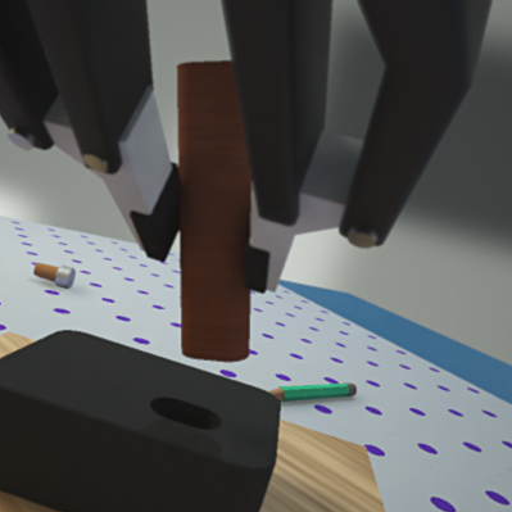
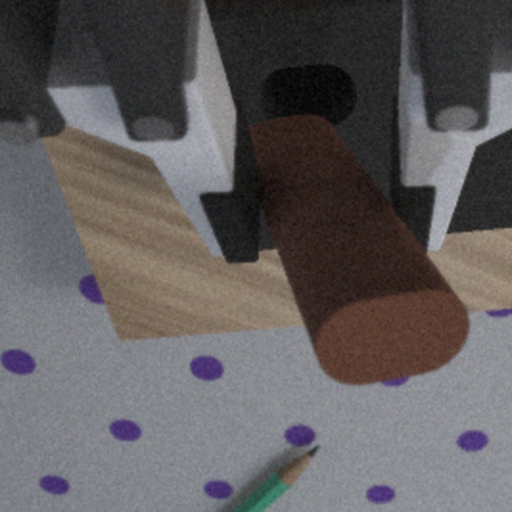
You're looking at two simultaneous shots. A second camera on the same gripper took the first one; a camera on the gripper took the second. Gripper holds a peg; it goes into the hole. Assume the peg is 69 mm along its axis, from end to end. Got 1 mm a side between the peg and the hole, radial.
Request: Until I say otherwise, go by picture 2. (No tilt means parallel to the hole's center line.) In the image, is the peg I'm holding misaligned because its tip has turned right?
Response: No
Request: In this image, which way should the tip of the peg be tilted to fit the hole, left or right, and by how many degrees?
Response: Right, 12 degrees
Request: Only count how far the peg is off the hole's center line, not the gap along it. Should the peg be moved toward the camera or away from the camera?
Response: toward the camera
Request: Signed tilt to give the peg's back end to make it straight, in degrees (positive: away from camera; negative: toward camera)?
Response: +9°
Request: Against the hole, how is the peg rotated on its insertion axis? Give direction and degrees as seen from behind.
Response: Clockwise 4°
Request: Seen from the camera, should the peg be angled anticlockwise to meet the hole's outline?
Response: Yes
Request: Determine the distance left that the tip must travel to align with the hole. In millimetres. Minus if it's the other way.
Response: -2
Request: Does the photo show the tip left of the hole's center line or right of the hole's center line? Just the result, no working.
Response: left
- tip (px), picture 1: [215, 353]
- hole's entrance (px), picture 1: [186, 412]
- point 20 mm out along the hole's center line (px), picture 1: [205, 344]
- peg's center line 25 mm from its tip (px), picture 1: [215, 259]
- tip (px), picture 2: [289, 146]
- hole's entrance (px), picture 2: [307, 97]
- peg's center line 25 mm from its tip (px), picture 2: [316, 195]
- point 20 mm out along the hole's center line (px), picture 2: [303, 140]
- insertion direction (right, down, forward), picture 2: [0.00, -0.61, 0.79]
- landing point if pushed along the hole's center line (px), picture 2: [295, 108]
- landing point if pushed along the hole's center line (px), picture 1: [198, 413]
